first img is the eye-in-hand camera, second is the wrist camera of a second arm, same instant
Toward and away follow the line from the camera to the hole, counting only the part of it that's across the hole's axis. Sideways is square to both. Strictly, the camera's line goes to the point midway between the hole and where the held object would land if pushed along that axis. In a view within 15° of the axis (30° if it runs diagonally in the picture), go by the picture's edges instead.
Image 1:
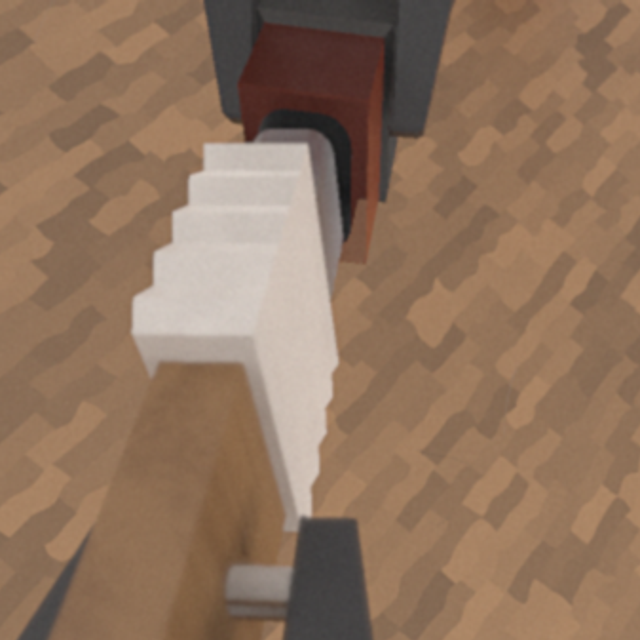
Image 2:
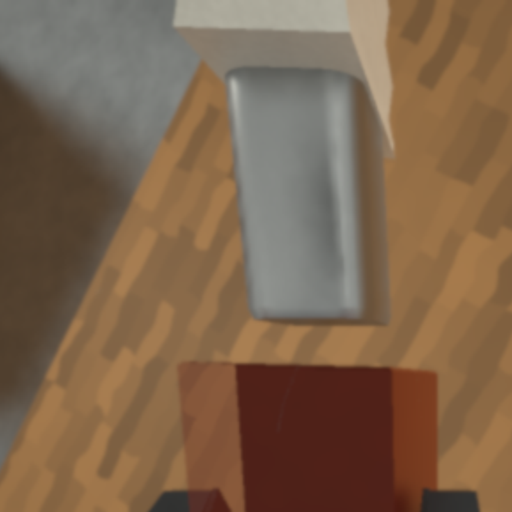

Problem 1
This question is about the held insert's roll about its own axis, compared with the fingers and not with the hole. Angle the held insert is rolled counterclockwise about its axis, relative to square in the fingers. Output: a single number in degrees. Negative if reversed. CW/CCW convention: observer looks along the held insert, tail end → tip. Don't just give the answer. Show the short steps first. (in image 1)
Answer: Across its tip, its midline runs from x=265, y=193 to x=337, y=193
Square in the fingers, that would run from x=265, y=193 to x=337, y=193
So it's rolled about 0°
So: 0
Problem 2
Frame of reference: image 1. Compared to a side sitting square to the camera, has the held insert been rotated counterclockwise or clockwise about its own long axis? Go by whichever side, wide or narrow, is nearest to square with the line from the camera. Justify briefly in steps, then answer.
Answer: Across its tip, its midline runs from x=265, y=193 to x=337, y=193
Square to the camera, that would run from x=265, y=178 to x=335, y=208
So it's rolled about 24° counterclockwise
So: counterclockwise
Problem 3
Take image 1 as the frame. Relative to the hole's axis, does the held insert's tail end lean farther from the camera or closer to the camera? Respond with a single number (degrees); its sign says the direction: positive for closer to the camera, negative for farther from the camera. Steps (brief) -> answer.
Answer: If it were straight, the held insert would be seen about 32° from end-on
It's seen about 30° from end-on
Its tail end leans 32 - 30 = 2° closer to the camera, so its tip points farther from the camera
So: 2
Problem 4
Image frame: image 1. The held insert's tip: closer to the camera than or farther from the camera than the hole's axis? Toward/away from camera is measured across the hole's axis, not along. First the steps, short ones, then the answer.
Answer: Image 1: tip at x=301, y=193, hole at x=307, y=184
Image 2: tip at x=327, y=322, hole at x=330, y=367
Let g be the gap along the axis, d the offset away from image 1's camera, and s the offset to the right in image 1
s ≈ -0.6 mm
In image 1 it looks 1.9 mm out along the axis: 0.52 g + 0.85 d = 1.9
In image 2 it looks 5.1 mm out along the axis: 1.0 g - 0.01 d - 0.01 s = 5.1
Solving: g = 5.1 mm, d = -0.9 mm
So: closer
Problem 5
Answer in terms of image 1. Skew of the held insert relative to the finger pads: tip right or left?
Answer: right
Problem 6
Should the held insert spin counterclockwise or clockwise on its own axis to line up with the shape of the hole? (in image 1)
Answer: clockwise
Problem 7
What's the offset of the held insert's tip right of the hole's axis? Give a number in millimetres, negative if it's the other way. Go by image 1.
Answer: -0.6
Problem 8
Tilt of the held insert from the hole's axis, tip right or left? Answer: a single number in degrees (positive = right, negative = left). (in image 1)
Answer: -1
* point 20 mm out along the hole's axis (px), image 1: x=287, y=250
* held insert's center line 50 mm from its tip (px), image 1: x=247, y=385
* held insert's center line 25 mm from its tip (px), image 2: x=310, y=82
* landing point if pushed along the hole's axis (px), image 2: x=329, y=367
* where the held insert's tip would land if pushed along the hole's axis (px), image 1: x=305, y=177
